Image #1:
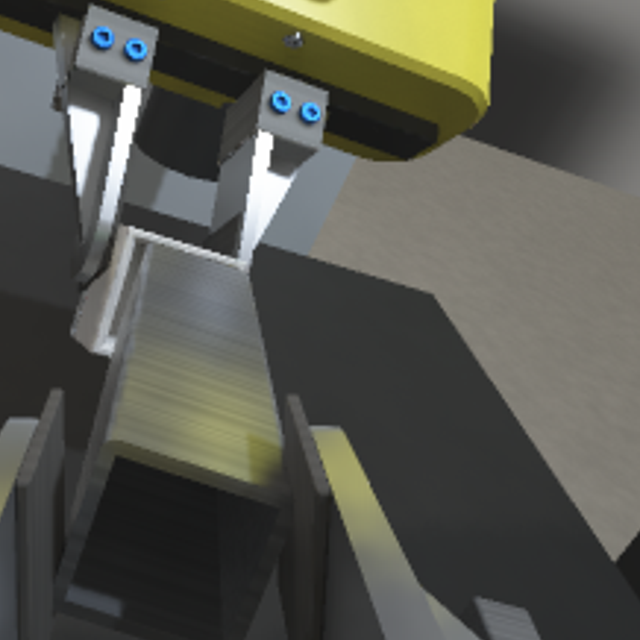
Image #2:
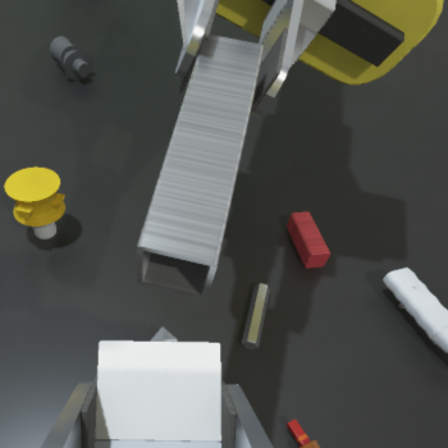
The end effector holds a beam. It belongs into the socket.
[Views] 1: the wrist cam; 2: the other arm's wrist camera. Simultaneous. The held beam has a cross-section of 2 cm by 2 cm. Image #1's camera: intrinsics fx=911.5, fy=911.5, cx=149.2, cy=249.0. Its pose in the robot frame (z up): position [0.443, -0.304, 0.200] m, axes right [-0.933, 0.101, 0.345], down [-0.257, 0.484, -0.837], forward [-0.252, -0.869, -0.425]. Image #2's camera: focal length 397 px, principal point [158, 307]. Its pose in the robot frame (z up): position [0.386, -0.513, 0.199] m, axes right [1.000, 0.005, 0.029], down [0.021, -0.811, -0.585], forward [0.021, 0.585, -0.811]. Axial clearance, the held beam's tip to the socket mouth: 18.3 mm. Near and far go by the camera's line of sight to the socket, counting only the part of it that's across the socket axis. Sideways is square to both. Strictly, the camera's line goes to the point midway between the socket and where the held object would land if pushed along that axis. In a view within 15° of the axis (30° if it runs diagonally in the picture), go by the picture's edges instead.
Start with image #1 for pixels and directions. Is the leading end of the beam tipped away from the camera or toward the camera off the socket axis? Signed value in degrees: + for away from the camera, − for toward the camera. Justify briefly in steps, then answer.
Leading end at [182, 305]
50 mm back along its center line: [177, 416]
If it were straight, that would be at [287, 352]
The difference has a component of 65.1 px toward the camera
At about 6.98 px/mm, that's 65.1 / 6.98 = 9.3 mm
Its tail end leans asin(9.3 / 50) = 11° that way, so its leading end points away from the camera
Final answer: 11
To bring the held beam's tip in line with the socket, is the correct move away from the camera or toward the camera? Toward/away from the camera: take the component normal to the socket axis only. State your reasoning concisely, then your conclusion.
Image #1: leading end at [182, 305], socket at [170, 307]
Image #2: leading end at [173, 274], socket at [159, 346]
Let g be the gap along the axis, d the offset away from image #1's camera, and s the offset downward in image #1
s ≈ -1.2 mm
In image #1 it looks 1.9 mm out along the axis: 0.29 g + 0.96 d + 0.01 s = 1.9
In image #2 it looks 18.4 mm out along the axis: 1.0 g - 0.01 d - 0.07 s = 18.4
Solving: g = 18.3 mm, d = -3.5 mm
Final answer: away
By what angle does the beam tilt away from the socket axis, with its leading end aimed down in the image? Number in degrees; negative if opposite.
-16
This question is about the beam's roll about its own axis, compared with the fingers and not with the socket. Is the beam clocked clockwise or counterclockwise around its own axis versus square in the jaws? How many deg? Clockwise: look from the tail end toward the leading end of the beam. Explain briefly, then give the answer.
Across its leading end, its midline runs from [132, 289] to [233, 322]
Square in the fingers, that would run from [129, 304] to [236, 307]
So it's rolled about 18° clockwise
Final answer: clockwise, 18°
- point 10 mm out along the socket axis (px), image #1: [184, 313]
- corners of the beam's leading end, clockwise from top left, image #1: [148, 239], [251, 273], [215, 370], [115, 337]
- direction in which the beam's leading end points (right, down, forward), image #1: [0.05, -0.24, 0.97]
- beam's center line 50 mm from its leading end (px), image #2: [210, 137]
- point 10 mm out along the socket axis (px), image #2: [160, 307]
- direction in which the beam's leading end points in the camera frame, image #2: [-0.24, 0.88, -0.40]
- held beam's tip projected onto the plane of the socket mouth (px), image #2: [173, 345]
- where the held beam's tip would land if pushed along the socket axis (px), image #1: [158, 294]
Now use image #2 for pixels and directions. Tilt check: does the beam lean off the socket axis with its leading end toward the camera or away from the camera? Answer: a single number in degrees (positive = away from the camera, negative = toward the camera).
-15
